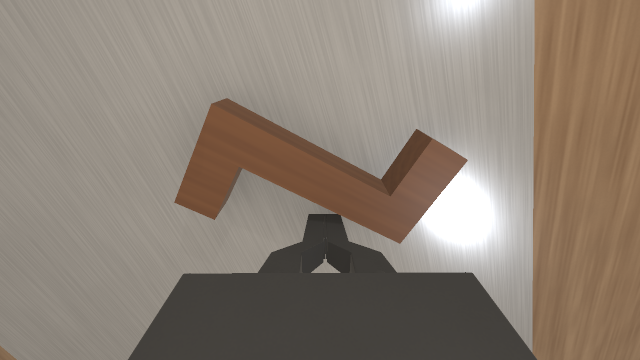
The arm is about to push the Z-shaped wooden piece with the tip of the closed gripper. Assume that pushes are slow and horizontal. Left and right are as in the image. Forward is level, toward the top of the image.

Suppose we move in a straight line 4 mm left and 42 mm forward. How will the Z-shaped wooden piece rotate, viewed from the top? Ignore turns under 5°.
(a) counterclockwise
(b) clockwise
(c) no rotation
a

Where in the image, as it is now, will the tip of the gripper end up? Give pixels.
(316, 148)
